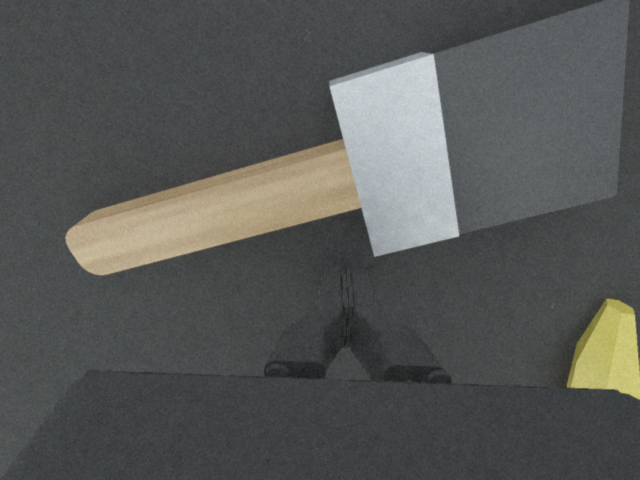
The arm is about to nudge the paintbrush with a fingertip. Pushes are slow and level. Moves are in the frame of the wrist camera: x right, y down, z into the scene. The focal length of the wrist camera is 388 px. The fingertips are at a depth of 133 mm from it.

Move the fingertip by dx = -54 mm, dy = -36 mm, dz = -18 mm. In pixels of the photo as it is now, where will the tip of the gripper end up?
[163, 171]

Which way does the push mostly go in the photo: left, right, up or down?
left

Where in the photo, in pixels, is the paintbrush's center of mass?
[374, 167]

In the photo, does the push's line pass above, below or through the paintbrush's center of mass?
Below it

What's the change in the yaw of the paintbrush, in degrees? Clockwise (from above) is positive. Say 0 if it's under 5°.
20

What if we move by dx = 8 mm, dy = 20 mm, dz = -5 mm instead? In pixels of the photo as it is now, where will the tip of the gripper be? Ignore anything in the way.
[367, 347]

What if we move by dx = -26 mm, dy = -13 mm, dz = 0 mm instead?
[267, 247]

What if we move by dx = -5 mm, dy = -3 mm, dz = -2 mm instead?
[328, 278]
